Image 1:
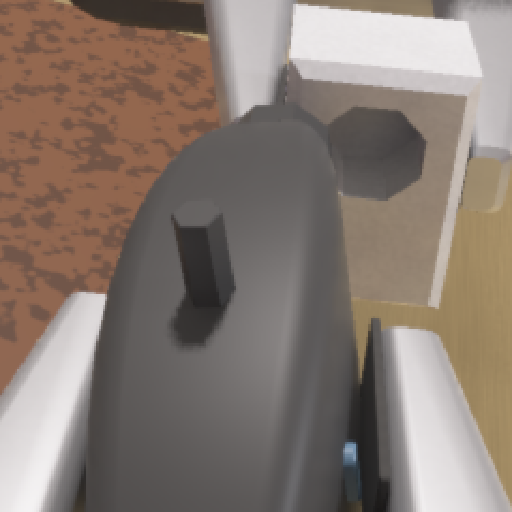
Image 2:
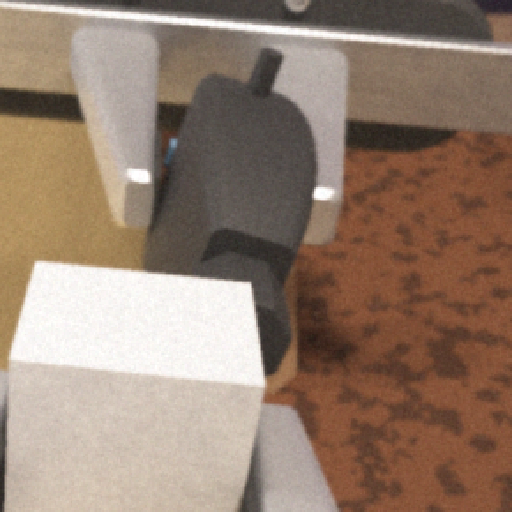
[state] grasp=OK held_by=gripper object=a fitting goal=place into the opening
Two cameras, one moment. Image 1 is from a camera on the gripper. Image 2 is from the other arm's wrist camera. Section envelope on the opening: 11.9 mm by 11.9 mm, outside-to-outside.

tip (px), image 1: (280, 144)
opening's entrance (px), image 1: (370, 154)
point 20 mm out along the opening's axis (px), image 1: (377, 269)
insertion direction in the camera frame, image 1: [0.08, -0.39, 0.92]
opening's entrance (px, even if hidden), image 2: (139, 346)
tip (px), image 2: (235, 343)
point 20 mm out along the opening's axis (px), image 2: (145, 243)
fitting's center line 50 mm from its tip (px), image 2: (222, 151)
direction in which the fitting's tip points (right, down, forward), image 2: [-0.08, 0.38, -0.92]
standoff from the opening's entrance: 1.2 mm
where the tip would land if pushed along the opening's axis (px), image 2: (236, 350)
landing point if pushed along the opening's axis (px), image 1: (281, 139)
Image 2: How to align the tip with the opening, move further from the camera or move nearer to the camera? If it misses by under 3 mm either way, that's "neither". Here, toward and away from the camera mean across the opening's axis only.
neither
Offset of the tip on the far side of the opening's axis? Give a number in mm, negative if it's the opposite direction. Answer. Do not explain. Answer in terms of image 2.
0.6
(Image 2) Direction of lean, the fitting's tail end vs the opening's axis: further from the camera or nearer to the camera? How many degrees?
further, 2°
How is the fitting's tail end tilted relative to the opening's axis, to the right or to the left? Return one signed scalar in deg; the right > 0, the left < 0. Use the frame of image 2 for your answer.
1
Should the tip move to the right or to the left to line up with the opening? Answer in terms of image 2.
left
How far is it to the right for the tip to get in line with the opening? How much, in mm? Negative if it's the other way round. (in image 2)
-10.1
